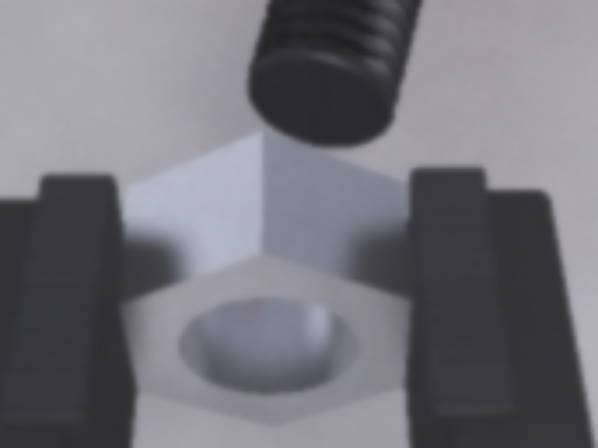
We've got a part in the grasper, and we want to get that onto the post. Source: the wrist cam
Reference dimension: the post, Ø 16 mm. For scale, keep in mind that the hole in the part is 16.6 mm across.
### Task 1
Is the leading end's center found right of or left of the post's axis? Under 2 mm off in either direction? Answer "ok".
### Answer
ok

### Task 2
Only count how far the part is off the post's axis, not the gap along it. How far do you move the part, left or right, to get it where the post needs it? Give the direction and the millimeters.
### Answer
1.5 mm right

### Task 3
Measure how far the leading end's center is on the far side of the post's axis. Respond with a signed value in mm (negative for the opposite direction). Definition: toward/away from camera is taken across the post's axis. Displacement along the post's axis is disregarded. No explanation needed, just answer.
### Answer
+0.6

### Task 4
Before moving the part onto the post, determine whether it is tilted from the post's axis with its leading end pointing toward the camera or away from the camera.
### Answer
Away

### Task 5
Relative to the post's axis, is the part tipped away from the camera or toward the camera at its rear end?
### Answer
Toward

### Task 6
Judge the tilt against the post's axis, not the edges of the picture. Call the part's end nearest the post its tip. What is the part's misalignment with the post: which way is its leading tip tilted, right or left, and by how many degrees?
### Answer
Left, 12.1 degrees

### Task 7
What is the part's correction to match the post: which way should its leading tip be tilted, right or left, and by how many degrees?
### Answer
Right, 12.1 degrees

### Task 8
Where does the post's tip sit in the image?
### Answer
[318, 105]

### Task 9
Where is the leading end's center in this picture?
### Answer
[268, 230]

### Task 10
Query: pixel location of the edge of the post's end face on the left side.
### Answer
[249, 85]

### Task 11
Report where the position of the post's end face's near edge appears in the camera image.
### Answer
[330, 62]

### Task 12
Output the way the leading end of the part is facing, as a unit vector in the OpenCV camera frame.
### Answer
[-0.01, -0.86, 0.51]

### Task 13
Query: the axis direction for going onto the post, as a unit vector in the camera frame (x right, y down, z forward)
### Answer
[0.21, -0.88, 0.42]

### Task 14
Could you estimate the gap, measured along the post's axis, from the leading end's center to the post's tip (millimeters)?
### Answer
15.4 mm

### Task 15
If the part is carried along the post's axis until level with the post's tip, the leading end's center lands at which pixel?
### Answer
[303, 104]
